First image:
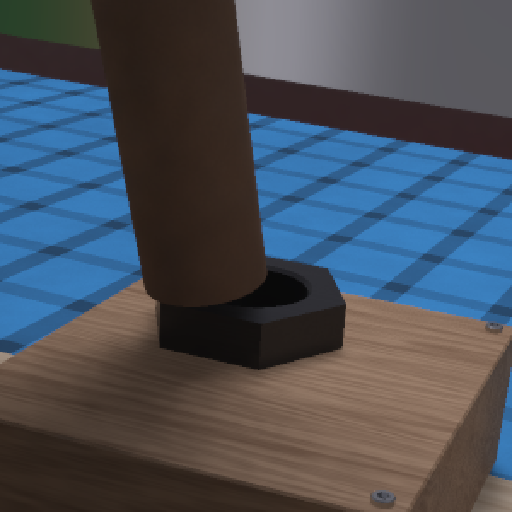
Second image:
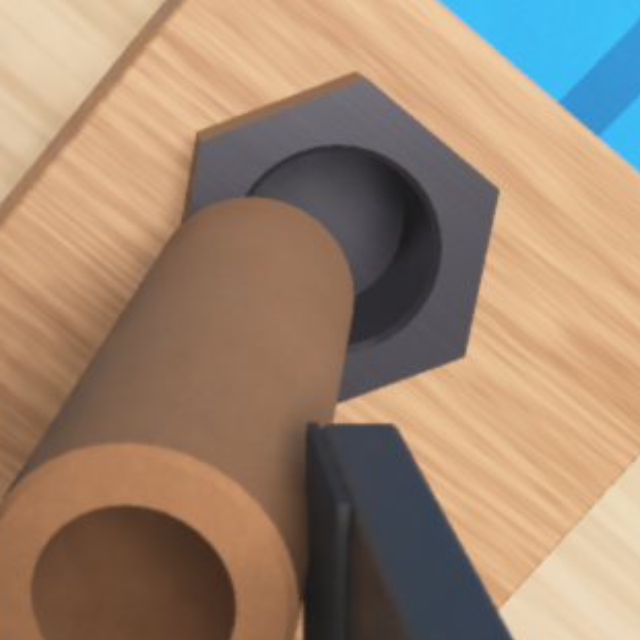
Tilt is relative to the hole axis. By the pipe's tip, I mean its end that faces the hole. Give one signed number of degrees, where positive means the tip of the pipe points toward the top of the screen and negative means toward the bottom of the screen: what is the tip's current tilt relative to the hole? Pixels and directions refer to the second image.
3
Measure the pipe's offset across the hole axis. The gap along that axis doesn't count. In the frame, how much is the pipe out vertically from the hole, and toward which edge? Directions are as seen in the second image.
5.7 mm, toward the bottom edge
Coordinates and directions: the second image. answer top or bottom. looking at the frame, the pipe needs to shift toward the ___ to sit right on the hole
top
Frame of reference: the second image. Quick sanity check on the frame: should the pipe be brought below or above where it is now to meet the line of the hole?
Above
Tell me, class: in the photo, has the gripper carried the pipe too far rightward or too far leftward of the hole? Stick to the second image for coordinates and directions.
It has carried it too far leftward.
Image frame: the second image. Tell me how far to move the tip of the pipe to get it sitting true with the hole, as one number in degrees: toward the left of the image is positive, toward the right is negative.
11°
